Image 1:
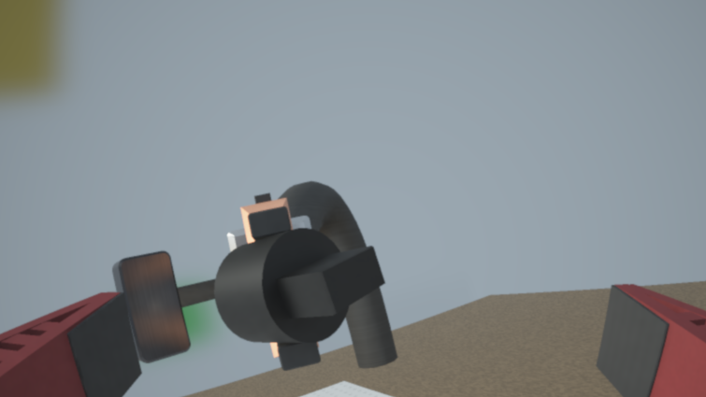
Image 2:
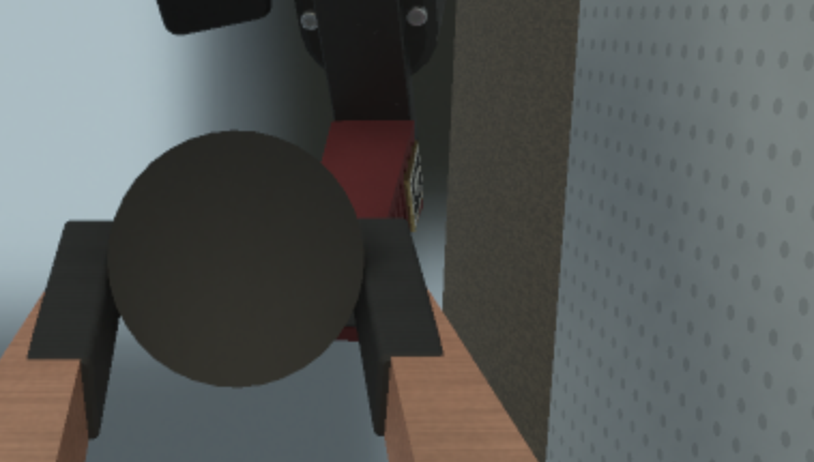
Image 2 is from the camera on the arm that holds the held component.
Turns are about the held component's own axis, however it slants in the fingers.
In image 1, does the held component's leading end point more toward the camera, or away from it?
toward
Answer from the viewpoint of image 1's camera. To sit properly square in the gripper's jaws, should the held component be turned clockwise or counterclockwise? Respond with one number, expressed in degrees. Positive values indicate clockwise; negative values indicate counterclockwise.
9
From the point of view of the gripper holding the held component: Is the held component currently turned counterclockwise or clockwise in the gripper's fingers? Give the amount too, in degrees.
clockwise, 9°
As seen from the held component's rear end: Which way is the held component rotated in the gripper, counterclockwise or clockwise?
clockwise
